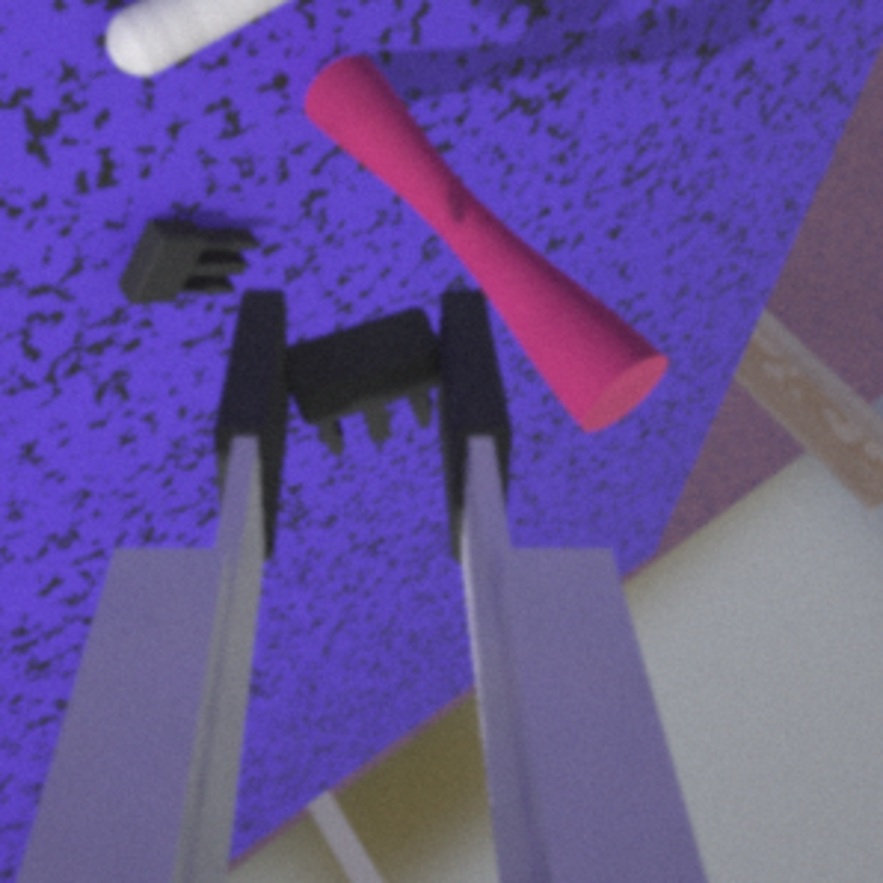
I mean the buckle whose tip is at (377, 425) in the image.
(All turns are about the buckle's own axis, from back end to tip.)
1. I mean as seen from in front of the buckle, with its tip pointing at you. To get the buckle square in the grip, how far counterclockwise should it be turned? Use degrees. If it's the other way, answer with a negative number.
+17
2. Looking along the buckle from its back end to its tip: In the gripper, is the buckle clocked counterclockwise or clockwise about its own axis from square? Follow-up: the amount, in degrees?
17° counterclockwise
